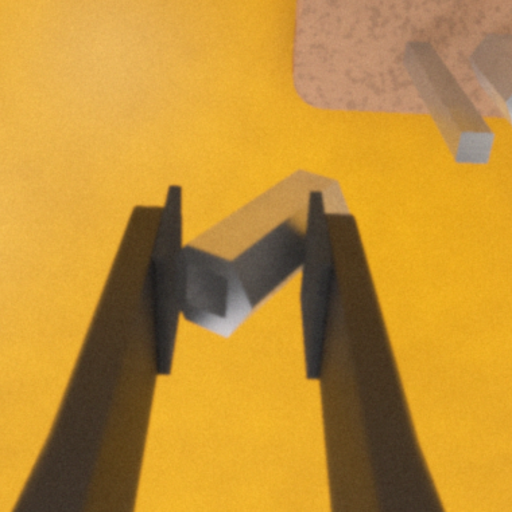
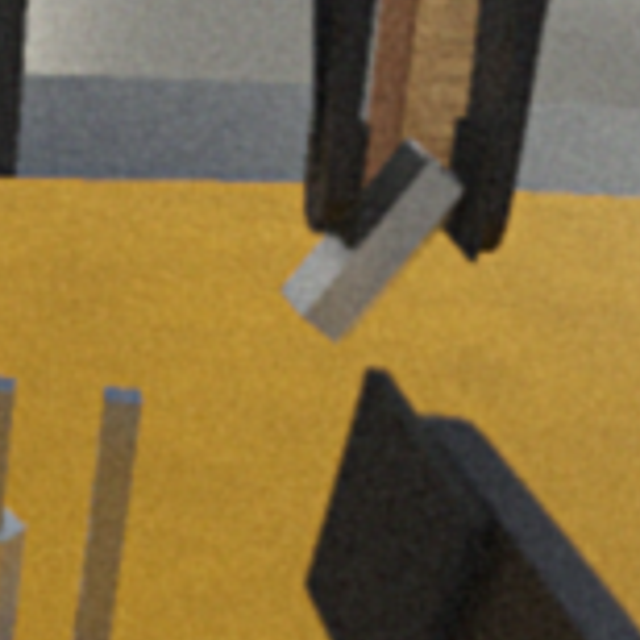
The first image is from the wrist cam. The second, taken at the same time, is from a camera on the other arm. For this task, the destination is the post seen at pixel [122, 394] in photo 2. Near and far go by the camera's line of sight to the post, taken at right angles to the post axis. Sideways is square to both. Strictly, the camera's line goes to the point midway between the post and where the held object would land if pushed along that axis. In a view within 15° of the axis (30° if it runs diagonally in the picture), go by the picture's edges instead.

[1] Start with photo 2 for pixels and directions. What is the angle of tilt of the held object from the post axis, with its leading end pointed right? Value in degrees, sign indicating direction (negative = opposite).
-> -31
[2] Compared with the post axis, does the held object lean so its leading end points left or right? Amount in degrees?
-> 31 deg left
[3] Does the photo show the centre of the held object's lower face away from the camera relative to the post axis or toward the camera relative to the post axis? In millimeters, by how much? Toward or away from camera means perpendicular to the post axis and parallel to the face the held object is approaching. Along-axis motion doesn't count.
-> 10.7 mm away
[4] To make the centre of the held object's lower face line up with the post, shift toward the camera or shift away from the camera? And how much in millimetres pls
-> 10.7 mm toward
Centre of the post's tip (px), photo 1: (474, 148)
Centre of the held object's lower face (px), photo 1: (315, 207)
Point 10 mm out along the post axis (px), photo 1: (489, 171)
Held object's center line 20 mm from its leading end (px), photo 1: (255, 253)
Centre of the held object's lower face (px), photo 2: (312, 316)
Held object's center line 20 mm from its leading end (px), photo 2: (388, 226)
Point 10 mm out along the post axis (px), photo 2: (129, 337)
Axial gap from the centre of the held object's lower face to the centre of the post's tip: 14.6 mm
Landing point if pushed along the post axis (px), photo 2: (299, 398)
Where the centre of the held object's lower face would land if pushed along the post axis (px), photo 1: (310, 170)
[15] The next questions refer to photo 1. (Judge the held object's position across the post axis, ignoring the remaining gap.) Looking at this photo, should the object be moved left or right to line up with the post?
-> It should be moved right.
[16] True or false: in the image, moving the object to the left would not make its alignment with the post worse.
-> False
